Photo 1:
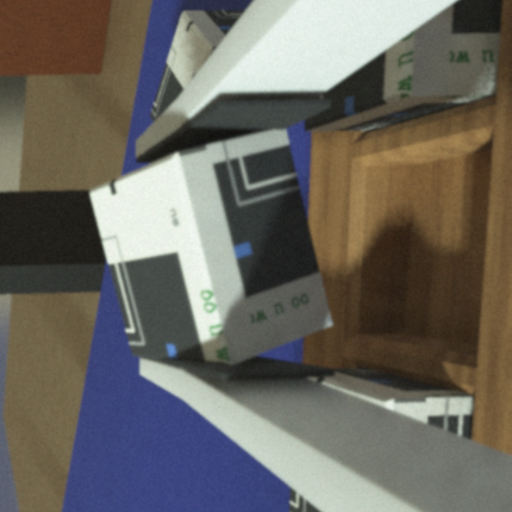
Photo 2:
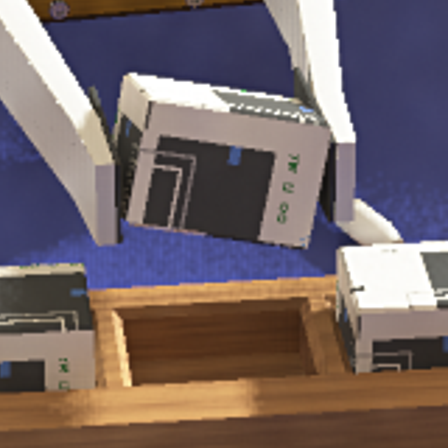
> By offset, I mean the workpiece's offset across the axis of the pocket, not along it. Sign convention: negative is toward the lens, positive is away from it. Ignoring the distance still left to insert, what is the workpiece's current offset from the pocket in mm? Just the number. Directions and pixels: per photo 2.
-4

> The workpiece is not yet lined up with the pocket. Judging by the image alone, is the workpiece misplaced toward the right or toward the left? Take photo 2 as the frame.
Toward the left

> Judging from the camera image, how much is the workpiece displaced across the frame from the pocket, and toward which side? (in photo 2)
3 mm toward the left

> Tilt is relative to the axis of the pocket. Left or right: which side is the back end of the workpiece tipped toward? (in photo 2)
Right

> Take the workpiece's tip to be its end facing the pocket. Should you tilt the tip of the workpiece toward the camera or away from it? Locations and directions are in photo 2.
away
